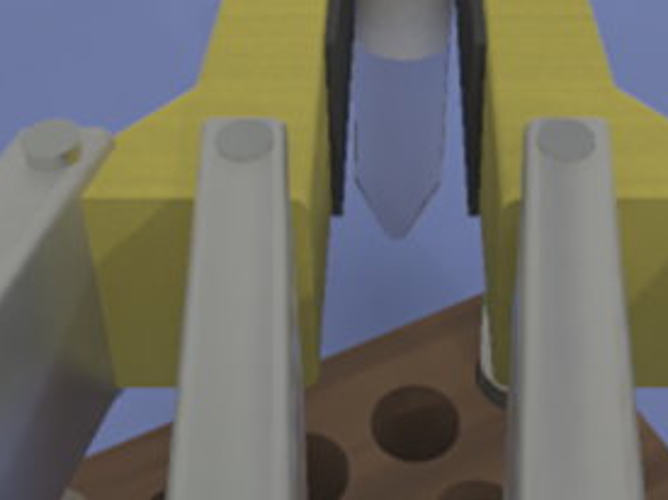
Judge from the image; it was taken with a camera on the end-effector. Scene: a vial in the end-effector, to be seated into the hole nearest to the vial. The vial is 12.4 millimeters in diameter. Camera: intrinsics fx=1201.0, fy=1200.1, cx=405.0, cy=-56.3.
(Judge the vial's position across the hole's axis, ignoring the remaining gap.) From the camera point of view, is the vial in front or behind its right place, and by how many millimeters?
Behind, 5 mm
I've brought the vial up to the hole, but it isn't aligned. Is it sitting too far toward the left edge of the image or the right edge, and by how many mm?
The left edge, 3 mm
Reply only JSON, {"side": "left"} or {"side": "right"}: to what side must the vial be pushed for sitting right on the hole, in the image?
{"side": "right"}
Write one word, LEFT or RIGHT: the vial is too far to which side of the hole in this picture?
LEFT
